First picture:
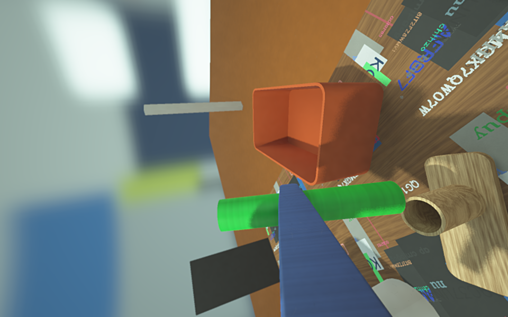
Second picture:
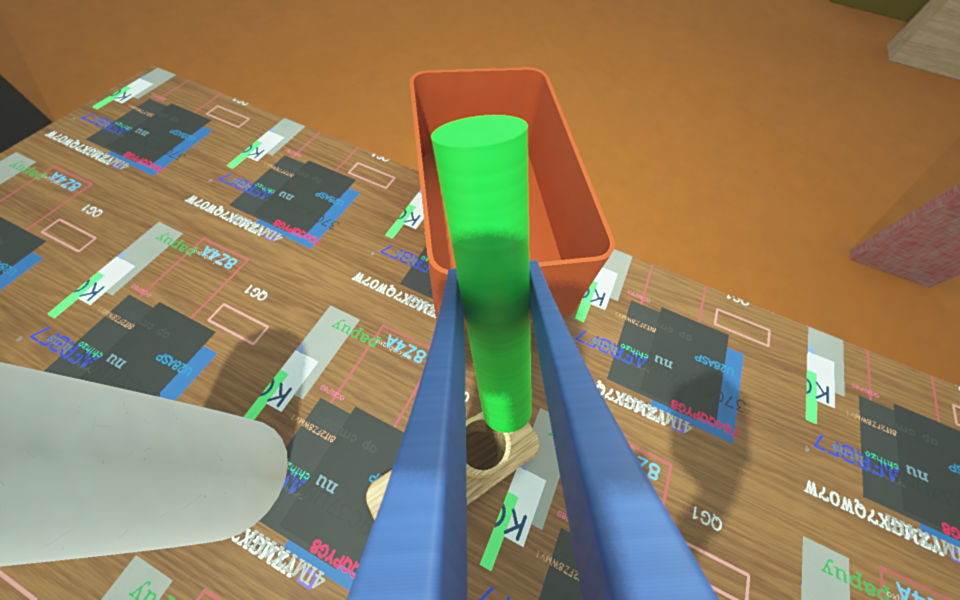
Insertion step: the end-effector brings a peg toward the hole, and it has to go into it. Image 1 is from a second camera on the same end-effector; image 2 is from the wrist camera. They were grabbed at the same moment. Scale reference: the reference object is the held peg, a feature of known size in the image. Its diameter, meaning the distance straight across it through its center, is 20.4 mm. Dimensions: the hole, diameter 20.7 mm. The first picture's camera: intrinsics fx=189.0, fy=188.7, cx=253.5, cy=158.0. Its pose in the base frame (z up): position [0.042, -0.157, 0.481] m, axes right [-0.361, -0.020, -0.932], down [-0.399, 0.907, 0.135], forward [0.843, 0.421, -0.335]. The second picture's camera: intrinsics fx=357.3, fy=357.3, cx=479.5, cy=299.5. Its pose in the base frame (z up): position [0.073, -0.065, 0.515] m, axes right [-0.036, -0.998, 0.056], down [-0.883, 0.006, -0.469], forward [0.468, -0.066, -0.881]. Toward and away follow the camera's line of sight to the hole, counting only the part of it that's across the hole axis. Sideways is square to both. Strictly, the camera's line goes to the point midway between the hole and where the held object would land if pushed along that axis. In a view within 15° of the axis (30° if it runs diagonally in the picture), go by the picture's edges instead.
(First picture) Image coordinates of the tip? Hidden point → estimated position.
(393, 197)

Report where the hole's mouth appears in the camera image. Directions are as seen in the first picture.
(420, 216)

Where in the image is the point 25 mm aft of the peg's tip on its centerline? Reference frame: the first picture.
(353, 201)

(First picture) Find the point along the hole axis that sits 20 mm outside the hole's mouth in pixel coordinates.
(399, 224)

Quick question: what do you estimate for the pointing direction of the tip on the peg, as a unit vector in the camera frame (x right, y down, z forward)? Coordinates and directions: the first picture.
[0.99, -0.12, -0.04]

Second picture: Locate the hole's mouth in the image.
(482, 444)

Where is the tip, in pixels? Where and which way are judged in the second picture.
(506, 409)

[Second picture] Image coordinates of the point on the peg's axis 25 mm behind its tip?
(503, 373)

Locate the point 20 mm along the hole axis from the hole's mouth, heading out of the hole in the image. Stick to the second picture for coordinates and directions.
(485, 438)

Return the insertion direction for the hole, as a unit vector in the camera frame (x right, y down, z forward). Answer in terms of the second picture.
[-0.06, 0.47, 0.88]

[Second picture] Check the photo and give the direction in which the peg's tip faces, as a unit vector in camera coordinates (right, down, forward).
[0.10, 0.74, 0.66]

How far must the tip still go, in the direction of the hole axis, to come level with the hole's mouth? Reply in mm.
13.3 mm

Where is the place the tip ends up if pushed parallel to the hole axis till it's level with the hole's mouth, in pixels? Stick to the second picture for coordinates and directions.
(503, 415)

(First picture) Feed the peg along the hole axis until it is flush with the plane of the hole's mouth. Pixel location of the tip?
(407, 192)

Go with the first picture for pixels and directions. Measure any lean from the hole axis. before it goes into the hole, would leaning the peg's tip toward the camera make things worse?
yes

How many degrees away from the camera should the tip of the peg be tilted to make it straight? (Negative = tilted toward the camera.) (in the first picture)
19°

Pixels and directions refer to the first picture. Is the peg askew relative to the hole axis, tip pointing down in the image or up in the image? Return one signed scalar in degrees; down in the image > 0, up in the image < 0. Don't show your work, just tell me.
12

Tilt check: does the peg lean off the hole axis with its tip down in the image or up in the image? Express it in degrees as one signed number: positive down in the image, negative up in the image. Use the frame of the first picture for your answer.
12

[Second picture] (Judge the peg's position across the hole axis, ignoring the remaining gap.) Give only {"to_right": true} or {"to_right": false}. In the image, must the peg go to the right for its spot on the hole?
{"to_right": false}

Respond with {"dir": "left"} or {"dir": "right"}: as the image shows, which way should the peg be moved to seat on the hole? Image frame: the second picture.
{"dir": "left"}
